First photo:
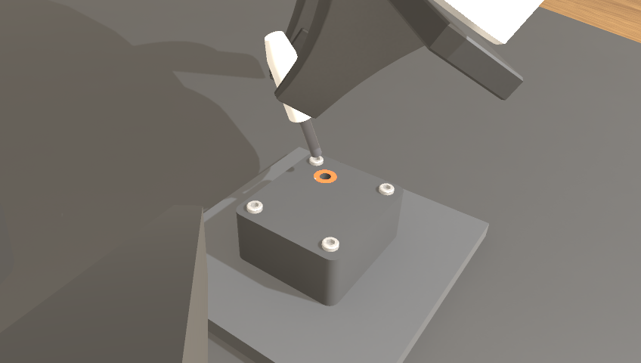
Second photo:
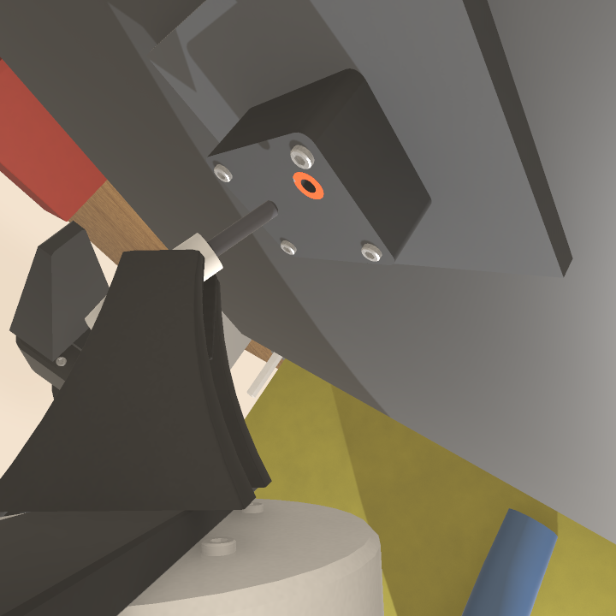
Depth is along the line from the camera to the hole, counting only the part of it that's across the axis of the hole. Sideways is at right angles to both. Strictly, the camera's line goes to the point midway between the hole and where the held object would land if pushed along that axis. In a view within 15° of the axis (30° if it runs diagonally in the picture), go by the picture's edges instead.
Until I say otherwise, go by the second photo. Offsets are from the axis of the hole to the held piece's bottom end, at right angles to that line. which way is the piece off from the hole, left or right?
left

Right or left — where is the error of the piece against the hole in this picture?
Left

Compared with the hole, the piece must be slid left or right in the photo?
Right

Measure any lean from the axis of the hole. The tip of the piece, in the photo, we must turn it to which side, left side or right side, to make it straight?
left

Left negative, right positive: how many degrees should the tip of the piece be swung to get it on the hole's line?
-17°

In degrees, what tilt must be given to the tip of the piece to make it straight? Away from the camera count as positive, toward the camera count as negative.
+7°

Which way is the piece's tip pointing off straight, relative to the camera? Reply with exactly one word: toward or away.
toward
